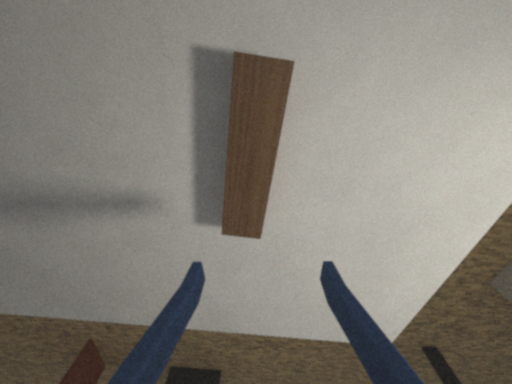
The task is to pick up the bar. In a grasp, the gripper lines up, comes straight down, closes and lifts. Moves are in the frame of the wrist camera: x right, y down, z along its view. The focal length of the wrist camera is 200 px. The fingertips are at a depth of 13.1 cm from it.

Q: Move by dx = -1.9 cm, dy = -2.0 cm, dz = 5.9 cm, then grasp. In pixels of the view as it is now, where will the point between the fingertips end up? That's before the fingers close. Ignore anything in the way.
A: (240, 226)

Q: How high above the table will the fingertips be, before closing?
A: 2.7 cm

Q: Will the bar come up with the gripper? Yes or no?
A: No

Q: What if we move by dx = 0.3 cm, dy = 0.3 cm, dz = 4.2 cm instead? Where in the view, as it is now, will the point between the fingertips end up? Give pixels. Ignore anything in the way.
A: (264, 255)

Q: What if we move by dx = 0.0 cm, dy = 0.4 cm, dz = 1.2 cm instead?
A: (261, 269)

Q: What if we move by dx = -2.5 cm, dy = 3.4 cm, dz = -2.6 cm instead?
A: (216, 355)

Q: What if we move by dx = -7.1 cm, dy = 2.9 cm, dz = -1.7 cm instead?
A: (138, 333)
